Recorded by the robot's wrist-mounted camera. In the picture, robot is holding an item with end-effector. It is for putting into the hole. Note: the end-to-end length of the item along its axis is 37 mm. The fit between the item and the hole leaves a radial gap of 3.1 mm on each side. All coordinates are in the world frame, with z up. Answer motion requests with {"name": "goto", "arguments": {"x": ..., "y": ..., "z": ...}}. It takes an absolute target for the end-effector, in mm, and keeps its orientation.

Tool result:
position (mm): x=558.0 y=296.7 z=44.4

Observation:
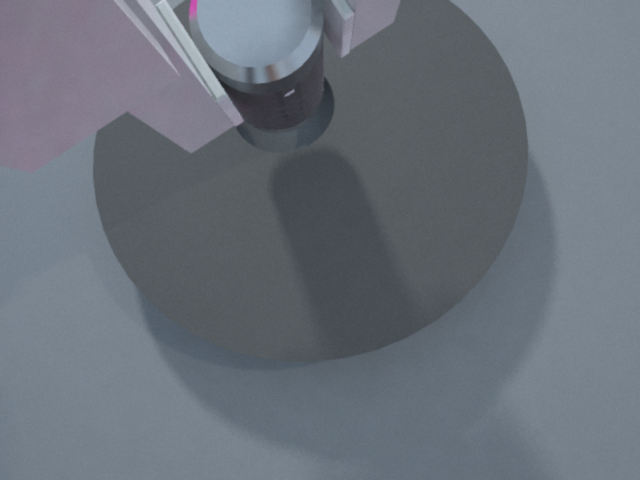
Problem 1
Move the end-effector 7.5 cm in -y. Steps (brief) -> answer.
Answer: Now at x=558.0 y=296.7 z=44.4
Move by x=0.0 y=-75.0 z=0.0
x: 558.0 + 0.0 = 558.0
y: 296.7 - 75.0 = 221.7
z: 44.4 + 0.0 = 44.4
Final answer: {"name": "goto", "arguments": {"x": 558.0, "y": 221.7, "z": 44.4}}
